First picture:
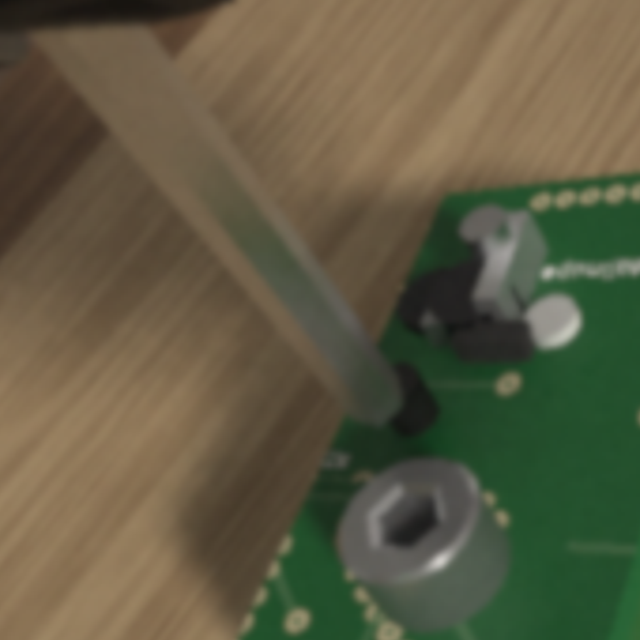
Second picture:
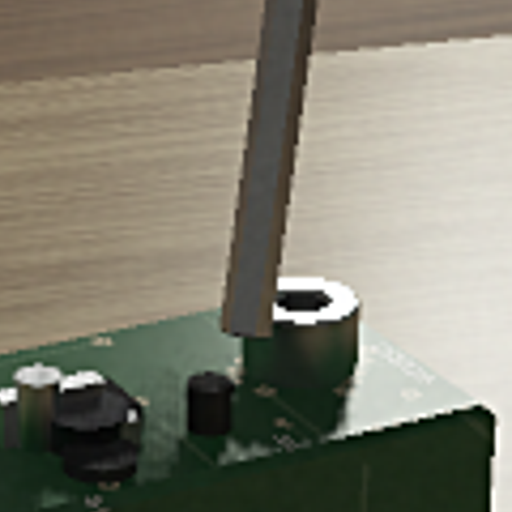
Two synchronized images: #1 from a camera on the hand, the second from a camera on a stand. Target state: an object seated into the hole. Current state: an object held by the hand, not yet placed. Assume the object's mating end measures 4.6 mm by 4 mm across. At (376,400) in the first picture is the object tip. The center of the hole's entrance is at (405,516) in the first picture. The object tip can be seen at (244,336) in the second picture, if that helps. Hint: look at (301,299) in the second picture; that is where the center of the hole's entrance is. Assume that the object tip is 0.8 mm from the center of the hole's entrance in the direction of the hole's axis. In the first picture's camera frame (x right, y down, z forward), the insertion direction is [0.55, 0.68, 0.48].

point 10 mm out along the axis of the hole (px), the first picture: (341,423)
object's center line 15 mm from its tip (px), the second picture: (268,166)
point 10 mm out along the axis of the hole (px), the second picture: (305,197)
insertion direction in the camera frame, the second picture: [0.01, 0.90, 0.44]
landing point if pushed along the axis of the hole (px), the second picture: (243,343)
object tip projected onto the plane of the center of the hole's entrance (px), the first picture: (380,406)

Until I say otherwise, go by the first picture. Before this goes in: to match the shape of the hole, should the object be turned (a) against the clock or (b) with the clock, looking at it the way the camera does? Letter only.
a

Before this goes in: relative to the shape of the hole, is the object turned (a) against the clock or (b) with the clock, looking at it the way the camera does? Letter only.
b

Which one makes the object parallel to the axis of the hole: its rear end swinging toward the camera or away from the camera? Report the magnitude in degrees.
21° away

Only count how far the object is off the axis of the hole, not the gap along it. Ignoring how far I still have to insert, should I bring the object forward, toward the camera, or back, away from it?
I should bring it forward.

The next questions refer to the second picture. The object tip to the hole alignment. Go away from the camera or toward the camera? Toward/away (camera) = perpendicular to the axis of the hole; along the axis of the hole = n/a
away

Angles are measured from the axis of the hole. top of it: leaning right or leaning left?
right
